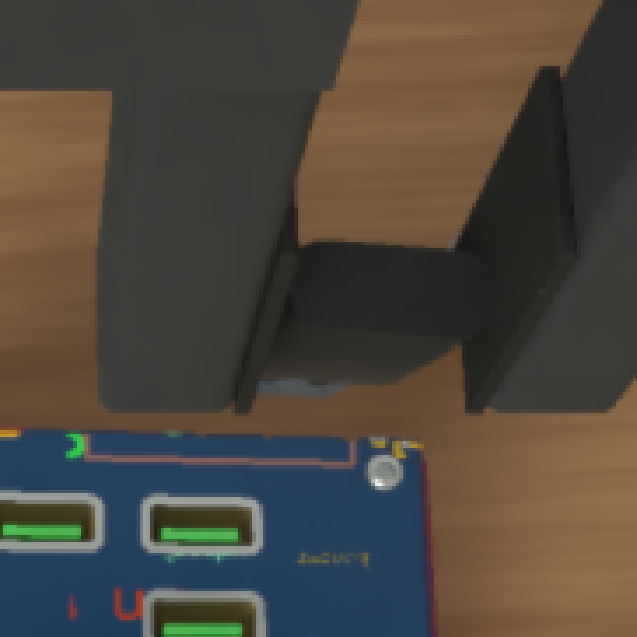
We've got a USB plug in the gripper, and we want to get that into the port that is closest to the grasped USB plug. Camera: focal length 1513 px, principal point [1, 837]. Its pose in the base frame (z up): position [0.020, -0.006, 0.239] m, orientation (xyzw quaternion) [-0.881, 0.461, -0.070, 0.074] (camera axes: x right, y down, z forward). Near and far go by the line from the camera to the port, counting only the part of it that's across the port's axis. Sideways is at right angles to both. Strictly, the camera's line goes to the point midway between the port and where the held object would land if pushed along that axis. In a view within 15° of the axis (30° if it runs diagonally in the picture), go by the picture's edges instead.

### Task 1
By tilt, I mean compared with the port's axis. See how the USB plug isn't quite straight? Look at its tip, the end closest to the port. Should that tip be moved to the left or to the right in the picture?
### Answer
Right
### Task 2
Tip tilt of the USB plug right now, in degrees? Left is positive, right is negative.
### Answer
+12°
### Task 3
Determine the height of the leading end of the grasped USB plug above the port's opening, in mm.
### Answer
33.9
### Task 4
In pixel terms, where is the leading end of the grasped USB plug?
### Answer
[274, 372]
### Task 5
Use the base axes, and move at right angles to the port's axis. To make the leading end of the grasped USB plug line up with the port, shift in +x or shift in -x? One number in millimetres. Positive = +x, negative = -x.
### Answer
-2.8
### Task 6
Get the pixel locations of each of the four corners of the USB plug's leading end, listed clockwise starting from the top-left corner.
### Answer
[219, 346], [331, 354], [329, 398], [218, 391]
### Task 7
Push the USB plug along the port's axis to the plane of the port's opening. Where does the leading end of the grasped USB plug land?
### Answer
[212, 507]
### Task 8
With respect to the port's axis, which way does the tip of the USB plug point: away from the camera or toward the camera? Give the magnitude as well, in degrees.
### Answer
11° away
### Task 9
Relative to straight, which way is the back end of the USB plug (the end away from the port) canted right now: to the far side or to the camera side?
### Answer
Camera side
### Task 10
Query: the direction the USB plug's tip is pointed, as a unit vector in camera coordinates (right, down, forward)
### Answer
[-0.16, -0.06, 0.99]
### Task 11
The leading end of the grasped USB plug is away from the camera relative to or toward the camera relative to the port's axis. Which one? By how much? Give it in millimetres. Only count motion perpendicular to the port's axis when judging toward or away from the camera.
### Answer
2.8 mm away
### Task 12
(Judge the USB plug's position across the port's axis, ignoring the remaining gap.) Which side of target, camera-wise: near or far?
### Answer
Far.
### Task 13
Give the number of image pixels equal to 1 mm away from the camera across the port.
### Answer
7.5
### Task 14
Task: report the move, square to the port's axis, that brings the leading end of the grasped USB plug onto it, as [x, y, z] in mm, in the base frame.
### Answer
[-2.8, -0.3, 0.0]
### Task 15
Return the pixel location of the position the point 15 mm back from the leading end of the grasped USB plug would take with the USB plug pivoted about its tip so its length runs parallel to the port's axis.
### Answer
[311, 293]
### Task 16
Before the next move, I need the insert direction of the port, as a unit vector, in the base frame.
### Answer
[0.00, 0.00, -1.00]
